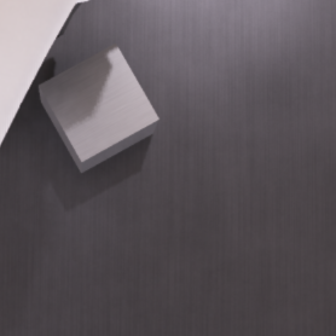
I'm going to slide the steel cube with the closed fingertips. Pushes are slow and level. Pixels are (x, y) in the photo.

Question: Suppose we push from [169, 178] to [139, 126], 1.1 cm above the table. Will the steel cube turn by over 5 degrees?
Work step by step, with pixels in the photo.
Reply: In the photo, it goes mostly up.
The center of mass is at [97, 110].
The push's line passes right of the center of mass.
Pushing up, right of the center of mass, turns it counterclockwise.
Answer: Yes
